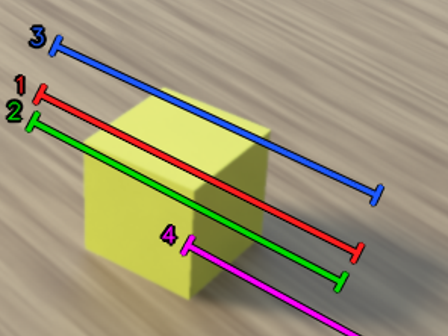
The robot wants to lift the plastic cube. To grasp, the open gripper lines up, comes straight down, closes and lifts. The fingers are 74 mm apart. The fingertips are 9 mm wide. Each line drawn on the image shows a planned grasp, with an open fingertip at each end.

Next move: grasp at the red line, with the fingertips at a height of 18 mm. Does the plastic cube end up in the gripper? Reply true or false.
true
